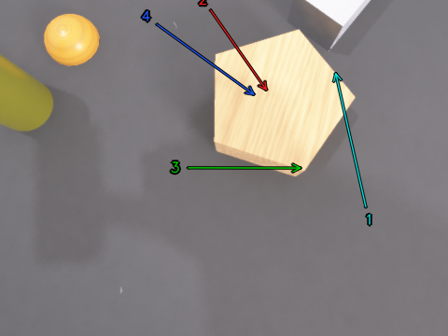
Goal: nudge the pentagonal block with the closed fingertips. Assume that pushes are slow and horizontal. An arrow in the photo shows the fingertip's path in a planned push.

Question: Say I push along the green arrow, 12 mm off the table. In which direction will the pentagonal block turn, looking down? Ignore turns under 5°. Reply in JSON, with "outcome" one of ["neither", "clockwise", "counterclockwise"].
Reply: {"outcome": "counterclockwise"}
